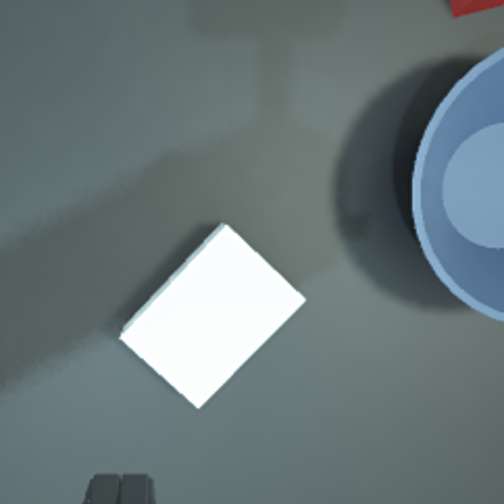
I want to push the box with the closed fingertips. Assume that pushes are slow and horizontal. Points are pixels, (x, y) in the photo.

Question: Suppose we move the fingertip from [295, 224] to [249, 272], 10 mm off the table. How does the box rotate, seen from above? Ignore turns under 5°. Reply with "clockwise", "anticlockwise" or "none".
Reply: none
